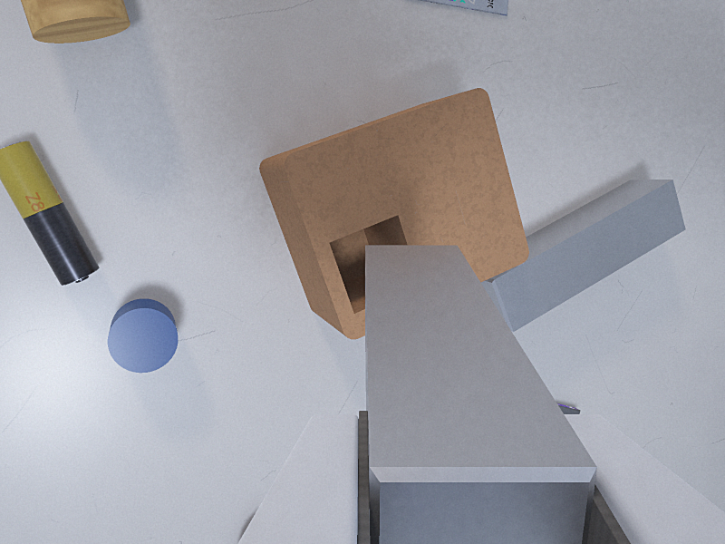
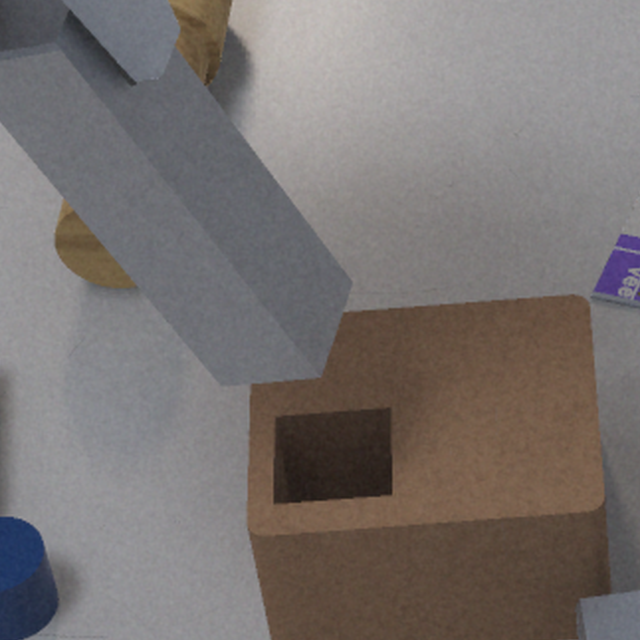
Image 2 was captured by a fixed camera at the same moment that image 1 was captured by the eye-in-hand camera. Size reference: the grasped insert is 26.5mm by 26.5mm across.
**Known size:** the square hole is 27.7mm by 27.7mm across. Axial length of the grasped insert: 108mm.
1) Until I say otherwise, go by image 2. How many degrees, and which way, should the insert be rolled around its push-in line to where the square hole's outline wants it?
18° counterclockwise.
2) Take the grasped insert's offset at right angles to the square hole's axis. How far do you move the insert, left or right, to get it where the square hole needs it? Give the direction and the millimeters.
5.0 mm right
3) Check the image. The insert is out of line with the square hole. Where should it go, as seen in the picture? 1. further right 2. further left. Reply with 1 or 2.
1
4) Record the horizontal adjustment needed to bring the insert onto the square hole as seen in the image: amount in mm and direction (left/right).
5.0 mm right
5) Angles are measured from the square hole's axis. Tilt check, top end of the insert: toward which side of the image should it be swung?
Right
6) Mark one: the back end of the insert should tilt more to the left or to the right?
right
